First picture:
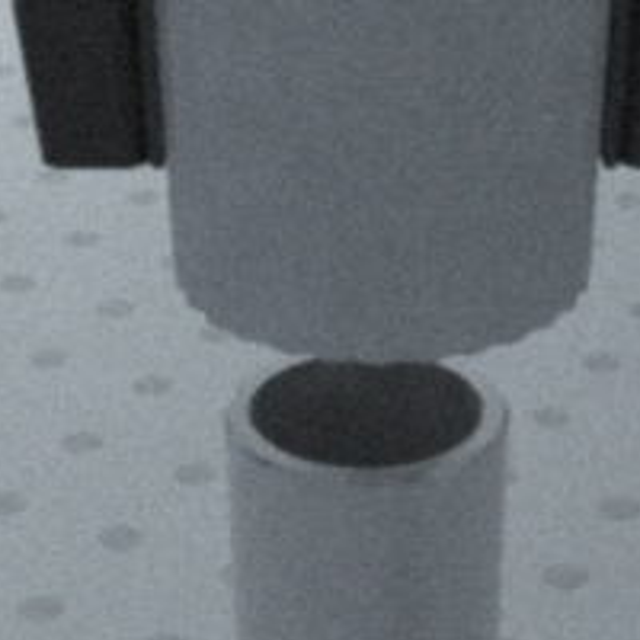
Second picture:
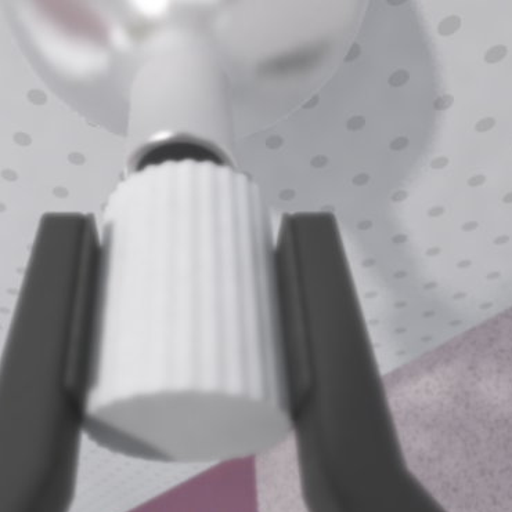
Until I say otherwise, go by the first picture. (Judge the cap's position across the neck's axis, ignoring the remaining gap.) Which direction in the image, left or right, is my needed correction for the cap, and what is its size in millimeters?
Left, 0.8 mm
